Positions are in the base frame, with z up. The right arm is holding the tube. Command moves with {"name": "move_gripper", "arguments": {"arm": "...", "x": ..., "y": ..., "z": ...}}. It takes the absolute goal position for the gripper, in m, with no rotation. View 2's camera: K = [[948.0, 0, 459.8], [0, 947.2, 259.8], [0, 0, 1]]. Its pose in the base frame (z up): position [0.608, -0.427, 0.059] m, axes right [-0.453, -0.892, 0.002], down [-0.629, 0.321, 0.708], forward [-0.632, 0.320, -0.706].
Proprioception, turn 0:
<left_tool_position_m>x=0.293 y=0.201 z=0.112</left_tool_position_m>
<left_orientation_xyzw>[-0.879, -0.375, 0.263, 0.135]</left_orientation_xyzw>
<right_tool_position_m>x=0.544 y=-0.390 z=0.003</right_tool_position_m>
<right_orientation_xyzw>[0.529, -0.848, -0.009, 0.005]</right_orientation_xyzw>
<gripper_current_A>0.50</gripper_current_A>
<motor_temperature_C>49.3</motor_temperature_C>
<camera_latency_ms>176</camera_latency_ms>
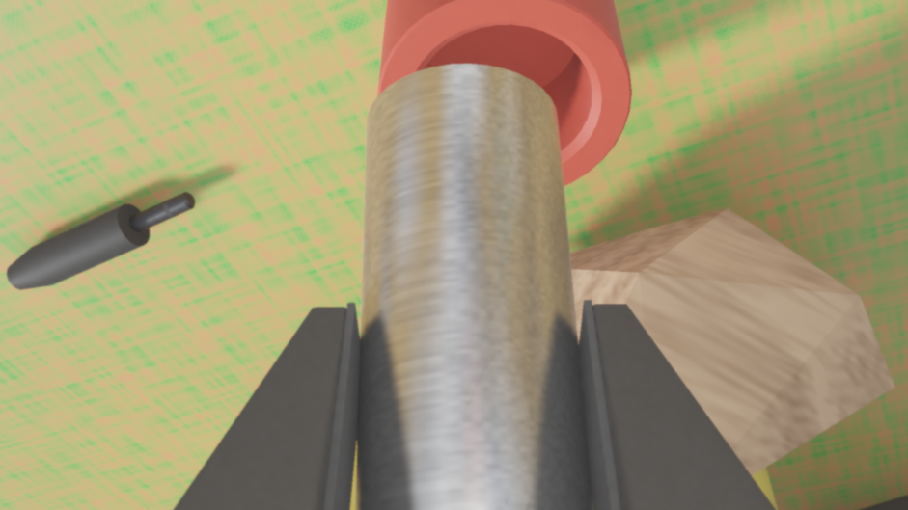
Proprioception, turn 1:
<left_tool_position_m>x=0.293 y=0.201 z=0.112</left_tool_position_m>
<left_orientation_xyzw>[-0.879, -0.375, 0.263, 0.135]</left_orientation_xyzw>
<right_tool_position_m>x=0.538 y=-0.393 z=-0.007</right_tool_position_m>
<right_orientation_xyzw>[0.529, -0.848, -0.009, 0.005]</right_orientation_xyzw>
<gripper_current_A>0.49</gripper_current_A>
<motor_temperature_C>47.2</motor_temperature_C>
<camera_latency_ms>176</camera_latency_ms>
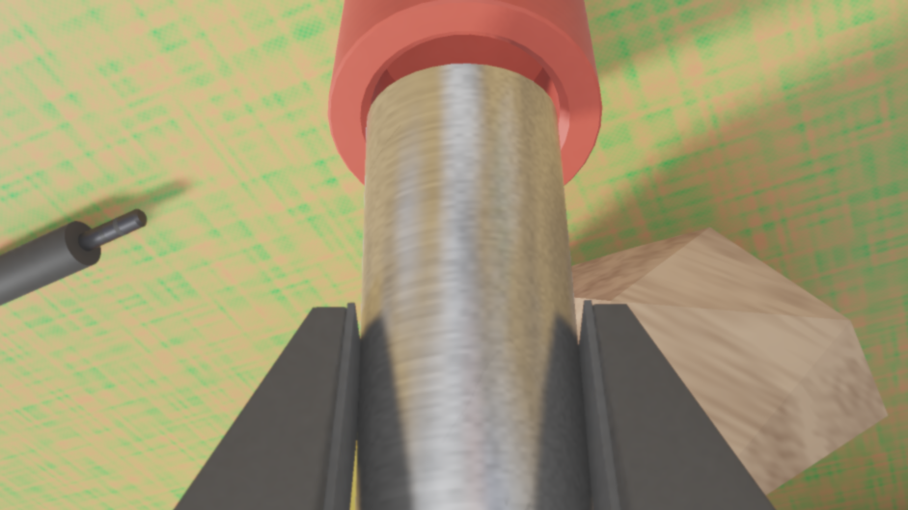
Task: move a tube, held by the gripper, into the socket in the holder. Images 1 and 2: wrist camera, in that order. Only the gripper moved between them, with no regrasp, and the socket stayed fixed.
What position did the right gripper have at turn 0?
x=0.544 y=-0.390 z=0.003
